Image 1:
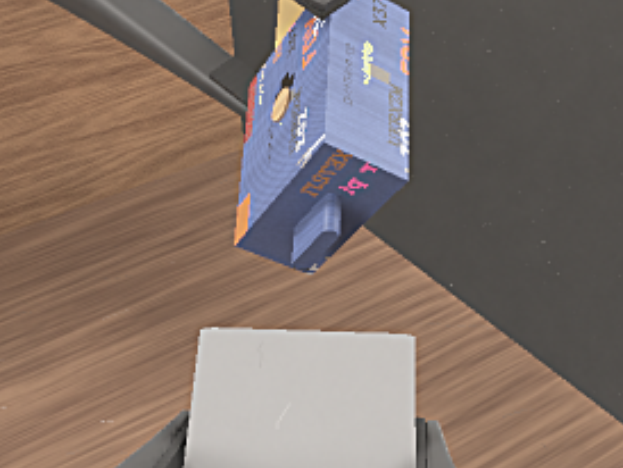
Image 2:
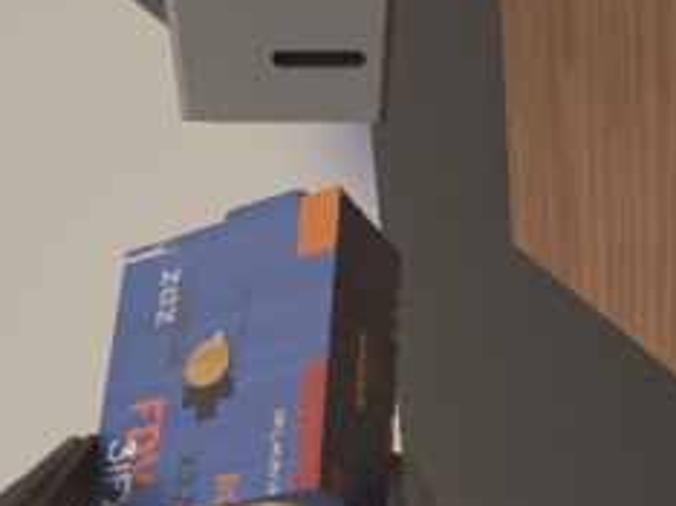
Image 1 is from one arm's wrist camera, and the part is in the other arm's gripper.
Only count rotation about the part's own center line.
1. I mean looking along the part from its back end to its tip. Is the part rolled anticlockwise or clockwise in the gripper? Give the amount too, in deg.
31° anticlockwise

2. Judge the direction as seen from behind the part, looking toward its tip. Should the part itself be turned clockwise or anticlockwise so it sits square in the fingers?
Clockwise

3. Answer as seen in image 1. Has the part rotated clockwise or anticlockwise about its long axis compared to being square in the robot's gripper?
Clockwise
